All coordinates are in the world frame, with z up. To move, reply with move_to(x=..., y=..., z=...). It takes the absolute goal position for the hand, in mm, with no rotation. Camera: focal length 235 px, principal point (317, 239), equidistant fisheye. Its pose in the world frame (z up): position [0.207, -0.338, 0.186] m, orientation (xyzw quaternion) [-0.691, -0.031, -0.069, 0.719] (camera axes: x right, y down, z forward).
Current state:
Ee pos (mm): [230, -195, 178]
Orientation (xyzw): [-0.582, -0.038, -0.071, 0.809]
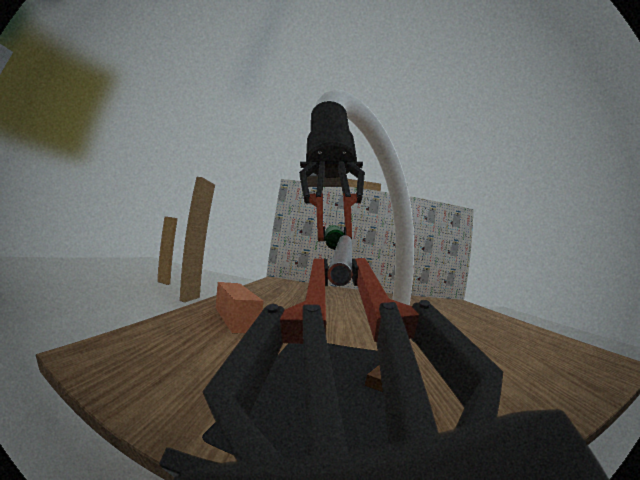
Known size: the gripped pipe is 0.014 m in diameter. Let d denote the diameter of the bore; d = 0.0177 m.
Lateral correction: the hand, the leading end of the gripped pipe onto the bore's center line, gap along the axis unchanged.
move_to(x=220, y=-194, z=177)
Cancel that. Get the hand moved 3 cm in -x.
move_to(x=200, y=-195, z=178)
